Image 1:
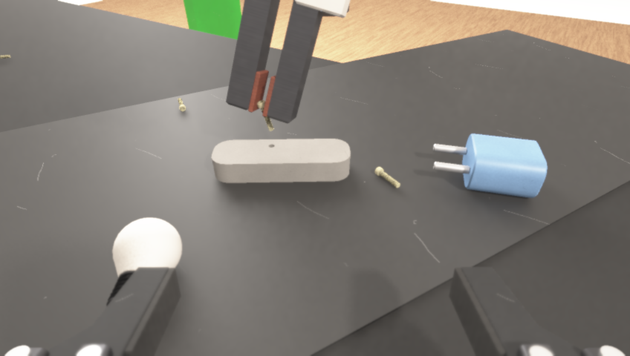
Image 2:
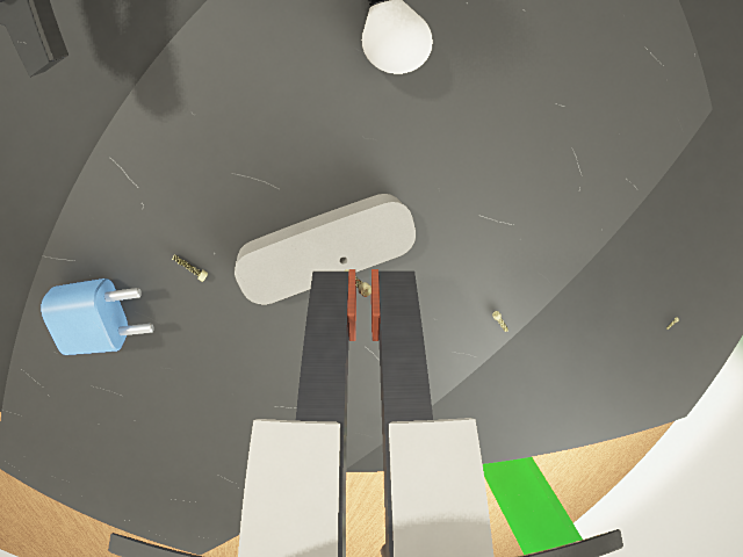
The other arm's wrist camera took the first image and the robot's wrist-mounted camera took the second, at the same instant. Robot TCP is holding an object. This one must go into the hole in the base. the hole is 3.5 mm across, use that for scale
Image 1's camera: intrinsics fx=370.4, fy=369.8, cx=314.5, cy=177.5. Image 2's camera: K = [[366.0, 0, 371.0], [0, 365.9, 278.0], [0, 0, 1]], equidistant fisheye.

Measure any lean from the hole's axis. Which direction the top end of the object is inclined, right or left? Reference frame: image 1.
It is inclined to the left.
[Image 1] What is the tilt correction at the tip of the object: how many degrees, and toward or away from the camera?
5° away from the camera
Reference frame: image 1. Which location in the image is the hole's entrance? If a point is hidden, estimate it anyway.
(271, 145)
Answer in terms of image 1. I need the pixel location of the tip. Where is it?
(271, 129)
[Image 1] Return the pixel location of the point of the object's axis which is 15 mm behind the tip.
(262, 105)
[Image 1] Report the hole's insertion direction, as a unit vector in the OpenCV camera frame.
[0.00, 0.80, 0.60]
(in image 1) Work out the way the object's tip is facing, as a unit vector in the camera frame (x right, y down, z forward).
[0.27, 0.79, 0.54]
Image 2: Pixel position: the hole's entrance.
(343, 260)
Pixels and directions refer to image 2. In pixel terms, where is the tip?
(346, 272)
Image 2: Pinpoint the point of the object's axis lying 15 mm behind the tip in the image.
(364, 288)
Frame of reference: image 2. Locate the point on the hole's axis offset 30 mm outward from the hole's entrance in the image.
(357, 297)
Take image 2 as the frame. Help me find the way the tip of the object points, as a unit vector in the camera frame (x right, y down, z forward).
[-0.49, -0.40, 0.78]
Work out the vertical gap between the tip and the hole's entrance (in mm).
10.8 mm
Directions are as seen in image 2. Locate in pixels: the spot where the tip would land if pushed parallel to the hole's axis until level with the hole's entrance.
(341, 260)
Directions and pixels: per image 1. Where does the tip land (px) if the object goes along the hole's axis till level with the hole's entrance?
(272, 146)
